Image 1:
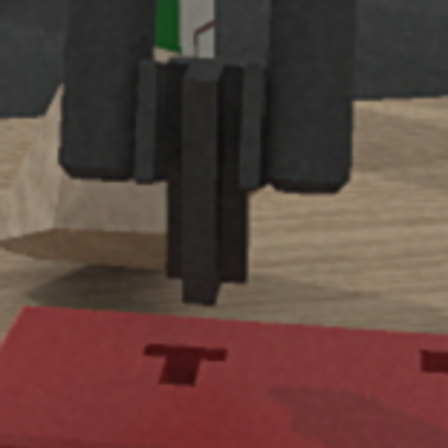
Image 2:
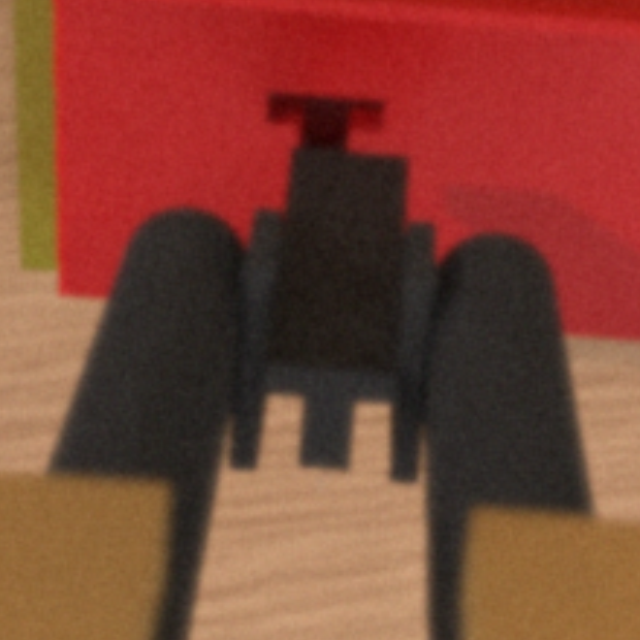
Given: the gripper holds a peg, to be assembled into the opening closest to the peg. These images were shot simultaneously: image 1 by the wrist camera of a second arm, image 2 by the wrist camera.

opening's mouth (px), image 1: [181, 365]
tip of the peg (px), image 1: [204, 288]
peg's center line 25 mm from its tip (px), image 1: [205, 85]
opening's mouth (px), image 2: [323, 144]
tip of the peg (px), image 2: [346, 198]
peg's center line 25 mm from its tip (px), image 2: [329, 402]
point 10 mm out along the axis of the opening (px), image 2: [314, 214]
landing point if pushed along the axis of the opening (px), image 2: [353, 133]
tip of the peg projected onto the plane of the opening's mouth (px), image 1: [204, 361]

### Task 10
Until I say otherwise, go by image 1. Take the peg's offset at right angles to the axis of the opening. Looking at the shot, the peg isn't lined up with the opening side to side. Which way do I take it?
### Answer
Left

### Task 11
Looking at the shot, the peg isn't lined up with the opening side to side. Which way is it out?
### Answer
Right

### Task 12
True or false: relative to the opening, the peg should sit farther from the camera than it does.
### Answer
False

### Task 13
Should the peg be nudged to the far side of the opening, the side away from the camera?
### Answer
No

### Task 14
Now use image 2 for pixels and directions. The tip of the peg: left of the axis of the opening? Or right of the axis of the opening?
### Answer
right
